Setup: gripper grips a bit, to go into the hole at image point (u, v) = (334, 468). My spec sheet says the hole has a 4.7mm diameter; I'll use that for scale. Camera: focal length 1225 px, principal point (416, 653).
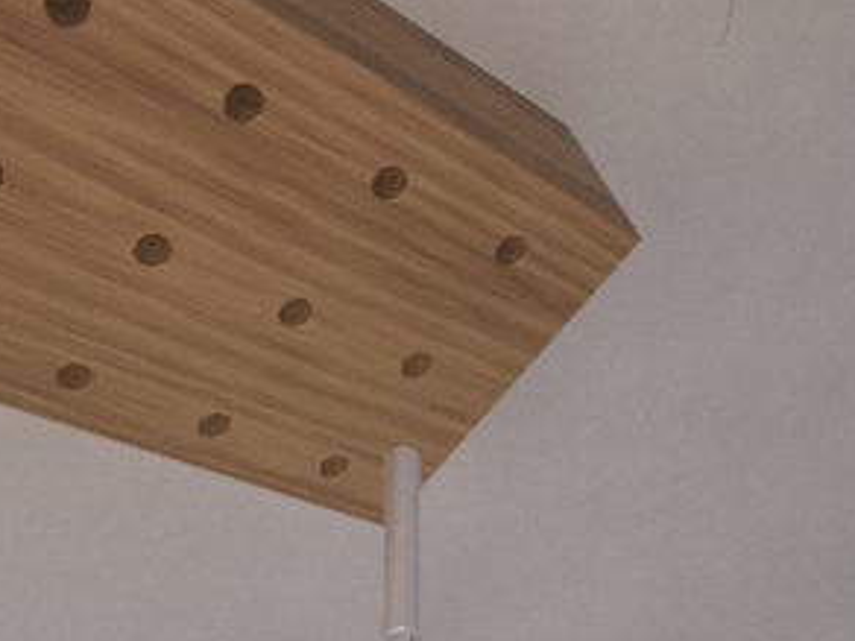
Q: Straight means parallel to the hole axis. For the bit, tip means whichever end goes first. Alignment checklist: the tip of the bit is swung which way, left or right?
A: right

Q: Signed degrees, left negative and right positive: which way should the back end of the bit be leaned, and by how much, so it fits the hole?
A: +16°

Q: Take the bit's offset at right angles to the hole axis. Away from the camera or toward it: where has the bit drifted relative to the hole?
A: Toward it

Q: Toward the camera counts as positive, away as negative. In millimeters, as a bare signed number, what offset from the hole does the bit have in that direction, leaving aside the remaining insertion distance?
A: 31.8

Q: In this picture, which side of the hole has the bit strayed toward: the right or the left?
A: It has strayed toward the right.
